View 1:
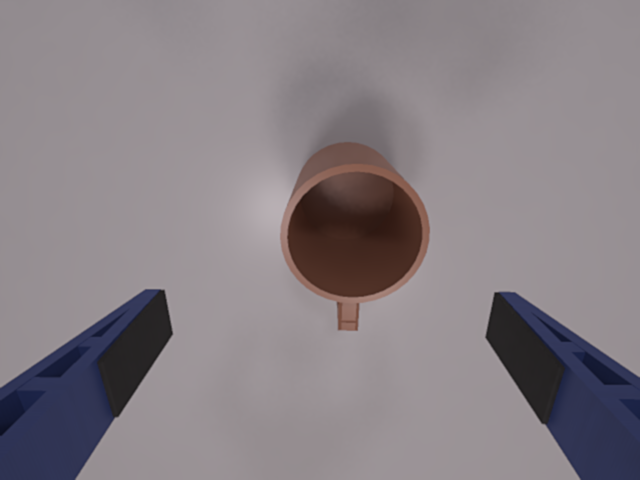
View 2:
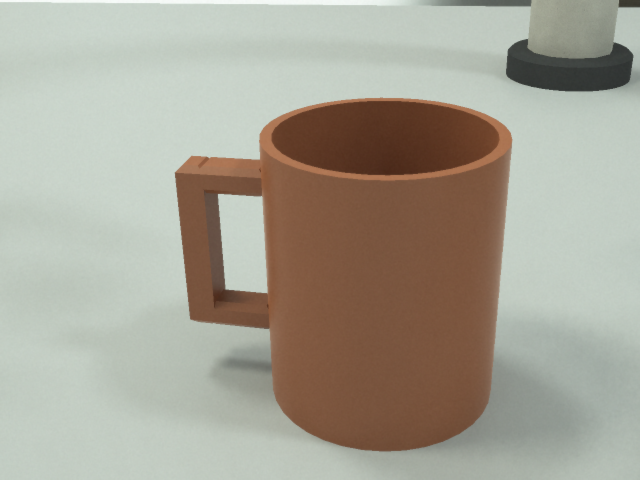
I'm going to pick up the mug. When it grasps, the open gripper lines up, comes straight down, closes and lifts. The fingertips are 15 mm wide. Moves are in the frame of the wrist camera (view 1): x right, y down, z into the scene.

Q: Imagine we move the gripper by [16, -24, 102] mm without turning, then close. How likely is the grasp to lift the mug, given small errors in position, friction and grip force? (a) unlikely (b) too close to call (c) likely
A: c

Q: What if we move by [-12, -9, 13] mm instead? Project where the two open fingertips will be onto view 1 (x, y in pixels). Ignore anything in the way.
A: [149, 276] and [431, 278]

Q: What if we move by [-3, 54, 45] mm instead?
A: [208, 420] and [427, 423]
